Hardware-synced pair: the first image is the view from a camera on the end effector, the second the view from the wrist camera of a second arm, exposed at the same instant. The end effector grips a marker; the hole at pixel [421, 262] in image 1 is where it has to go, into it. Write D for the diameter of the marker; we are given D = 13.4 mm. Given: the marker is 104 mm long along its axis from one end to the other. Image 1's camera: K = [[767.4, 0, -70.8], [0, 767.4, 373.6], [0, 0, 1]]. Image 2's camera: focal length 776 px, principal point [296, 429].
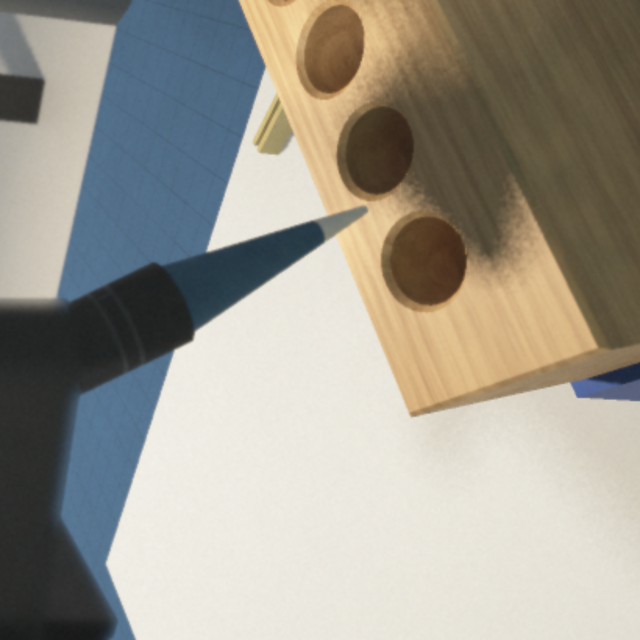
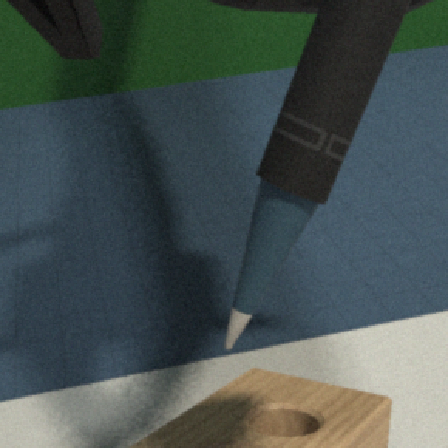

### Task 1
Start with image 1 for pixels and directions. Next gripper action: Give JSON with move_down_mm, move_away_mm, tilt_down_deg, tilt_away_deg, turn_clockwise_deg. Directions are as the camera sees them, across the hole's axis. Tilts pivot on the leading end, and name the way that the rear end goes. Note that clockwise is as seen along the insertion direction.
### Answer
{"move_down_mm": 9.5, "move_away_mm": 6.6, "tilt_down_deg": -17, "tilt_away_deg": -13, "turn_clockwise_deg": 0}
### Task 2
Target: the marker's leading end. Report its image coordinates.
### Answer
[365, 209]
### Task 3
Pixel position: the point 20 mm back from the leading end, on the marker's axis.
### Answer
[242, 268]
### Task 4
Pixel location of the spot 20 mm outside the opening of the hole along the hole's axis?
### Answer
[315, 280]
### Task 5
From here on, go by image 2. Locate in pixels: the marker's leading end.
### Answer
[227, 347]
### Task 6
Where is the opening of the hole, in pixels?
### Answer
[284, 419]
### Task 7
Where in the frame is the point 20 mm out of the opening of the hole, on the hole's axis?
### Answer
[287, 324]
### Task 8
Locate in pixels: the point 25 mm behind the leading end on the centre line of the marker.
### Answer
[276, 225]
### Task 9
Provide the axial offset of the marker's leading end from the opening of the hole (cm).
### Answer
1.56
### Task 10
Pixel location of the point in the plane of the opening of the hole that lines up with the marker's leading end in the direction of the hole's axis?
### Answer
[227, 421]
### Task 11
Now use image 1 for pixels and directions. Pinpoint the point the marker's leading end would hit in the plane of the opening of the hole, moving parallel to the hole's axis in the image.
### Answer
[451, 196]
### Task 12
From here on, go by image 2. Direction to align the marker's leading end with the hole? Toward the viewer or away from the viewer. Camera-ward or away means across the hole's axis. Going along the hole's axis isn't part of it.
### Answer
away
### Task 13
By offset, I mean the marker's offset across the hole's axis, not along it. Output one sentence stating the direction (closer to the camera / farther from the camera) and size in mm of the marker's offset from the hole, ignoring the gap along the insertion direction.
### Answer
The marker is 1.3 mm closer to the camera.
